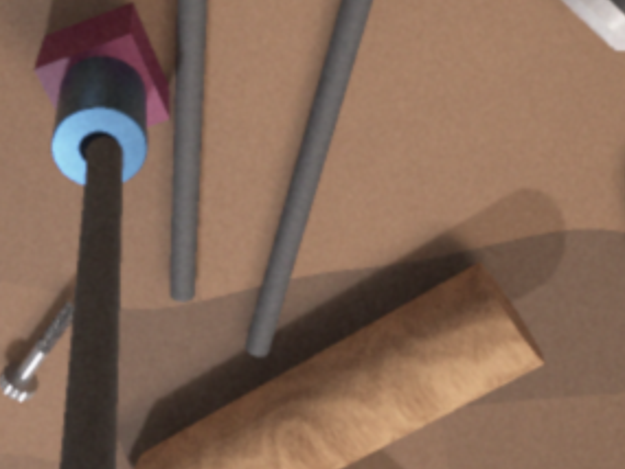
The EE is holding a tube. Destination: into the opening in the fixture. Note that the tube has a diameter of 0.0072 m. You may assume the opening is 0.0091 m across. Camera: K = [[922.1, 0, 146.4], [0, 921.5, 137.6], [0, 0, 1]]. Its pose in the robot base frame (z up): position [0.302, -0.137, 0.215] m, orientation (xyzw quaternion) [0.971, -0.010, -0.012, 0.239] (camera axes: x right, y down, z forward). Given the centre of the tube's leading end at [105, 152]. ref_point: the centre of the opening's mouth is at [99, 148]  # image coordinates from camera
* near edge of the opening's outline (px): [100, 130]
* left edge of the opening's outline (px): [78, 147]
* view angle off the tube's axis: 33°
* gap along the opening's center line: 12.9 mm
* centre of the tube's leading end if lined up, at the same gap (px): [97, 183]
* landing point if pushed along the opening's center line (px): [107, 119]

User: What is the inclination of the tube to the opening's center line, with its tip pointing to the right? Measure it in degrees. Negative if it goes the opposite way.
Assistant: 0

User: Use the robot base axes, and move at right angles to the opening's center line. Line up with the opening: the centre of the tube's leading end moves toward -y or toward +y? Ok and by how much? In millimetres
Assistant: -y, 7.2 mm

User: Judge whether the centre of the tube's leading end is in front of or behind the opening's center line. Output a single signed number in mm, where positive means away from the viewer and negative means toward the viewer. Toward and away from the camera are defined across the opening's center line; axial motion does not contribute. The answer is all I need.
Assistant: -7.3

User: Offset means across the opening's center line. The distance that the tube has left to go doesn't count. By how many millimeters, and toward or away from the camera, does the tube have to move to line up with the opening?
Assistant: 7.3 mm away from the camera.

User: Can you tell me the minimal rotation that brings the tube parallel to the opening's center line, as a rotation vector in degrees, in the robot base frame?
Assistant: [0, 0, 0]

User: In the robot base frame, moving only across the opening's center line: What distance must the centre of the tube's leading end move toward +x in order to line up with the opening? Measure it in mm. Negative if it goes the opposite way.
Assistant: -2.0

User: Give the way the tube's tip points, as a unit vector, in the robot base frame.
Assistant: [-0.03, 0.07, -1.00]

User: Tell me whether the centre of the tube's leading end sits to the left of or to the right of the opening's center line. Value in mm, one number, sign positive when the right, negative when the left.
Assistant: +1.2
